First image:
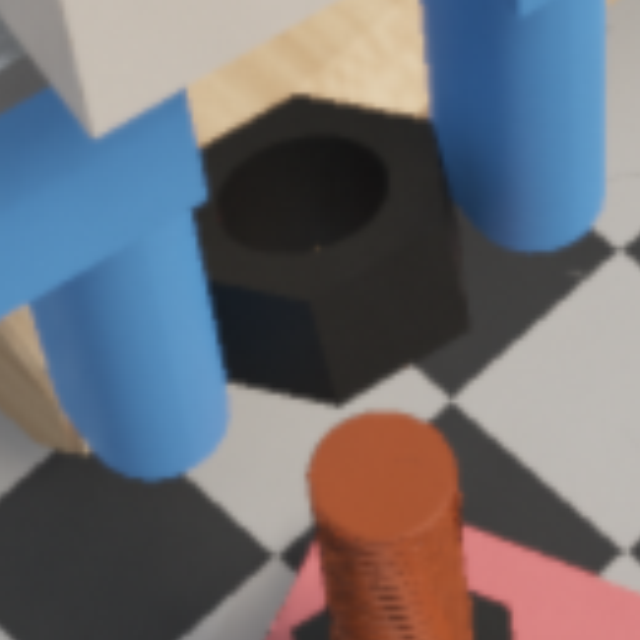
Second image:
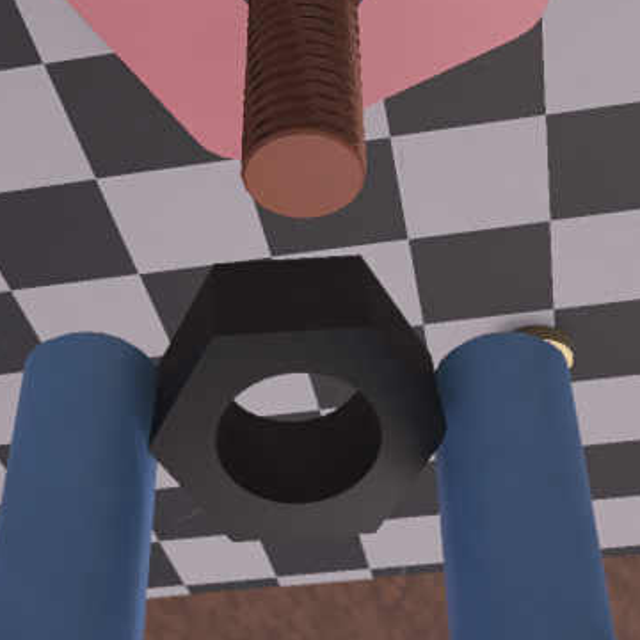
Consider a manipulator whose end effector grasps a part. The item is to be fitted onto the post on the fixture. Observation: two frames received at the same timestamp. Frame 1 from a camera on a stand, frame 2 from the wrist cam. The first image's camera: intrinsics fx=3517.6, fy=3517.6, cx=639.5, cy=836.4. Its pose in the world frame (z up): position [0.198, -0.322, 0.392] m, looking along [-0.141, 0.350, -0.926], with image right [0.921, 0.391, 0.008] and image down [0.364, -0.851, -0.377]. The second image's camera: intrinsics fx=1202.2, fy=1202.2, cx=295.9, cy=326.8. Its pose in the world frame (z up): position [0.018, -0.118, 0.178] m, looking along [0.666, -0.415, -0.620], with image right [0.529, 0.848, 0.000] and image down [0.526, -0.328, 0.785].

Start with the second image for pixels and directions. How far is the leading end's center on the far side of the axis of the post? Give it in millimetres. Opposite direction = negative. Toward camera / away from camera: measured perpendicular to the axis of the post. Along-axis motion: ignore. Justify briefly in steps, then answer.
The second image: leading end at (292, 361), post at (303, 177)
The first image: leading end at (332, 303), post at (381, 473)
Let g be the gap along the axis, d the offset away from the second image's camera, and s the offset to the right in the second image
s ≈ -1.3 mm
In the second image it looks 19.5 mm out along the axis: 0.7 g + 0.71 d = 19.5
In the first image it looks 16.5 mm out along the axis: 0.47 g - 0.78 d + 0.4 s = 16.5
Solving: g = 31.0 mm, d = -3.1 mm
Answer: -3.1

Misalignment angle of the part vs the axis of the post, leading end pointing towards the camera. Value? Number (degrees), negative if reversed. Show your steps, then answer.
If it were straight, the part would be seen about 53° from end-on
It's seen about 35° from end-on
Its rear end leans 53 - 35 = 18° closer to the camera, so its leading end points farther from the camera
Answer: -18

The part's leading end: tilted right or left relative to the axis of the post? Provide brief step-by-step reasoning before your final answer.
Leading end at (292, 361)
10 mm back along its center line: (297, 418)
If it were straight, that would be at (292, 440)
The difference has a component of 4.8 px right
At about 9.91 px/mm, that's 4.8 / 9.91 = 0.5 mm
Its rear end leans asin(0.5 / 10) = 3° that way, so its leading end points left
Answer: left
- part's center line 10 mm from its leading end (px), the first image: (310, 223)
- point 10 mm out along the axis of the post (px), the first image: (375, 426)
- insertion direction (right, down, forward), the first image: [-0.01, 0.38, 0.93]
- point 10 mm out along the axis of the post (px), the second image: (303, 236)
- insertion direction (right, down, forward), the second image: [0.00, -0.78, 0.62]
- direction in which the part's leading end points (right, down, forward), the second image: [-0.05, -0.55, 0.83]
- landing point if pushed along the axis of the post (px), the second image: (293, 159)
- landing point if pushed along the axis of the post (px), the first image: (354, 458)

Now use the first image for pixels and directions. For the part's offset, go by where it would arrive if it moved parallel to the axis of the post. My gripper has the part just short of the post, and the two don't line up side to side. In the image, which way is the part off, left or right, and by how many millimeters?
Left, 2.5 mm

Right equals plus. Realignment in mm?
2.5 mm
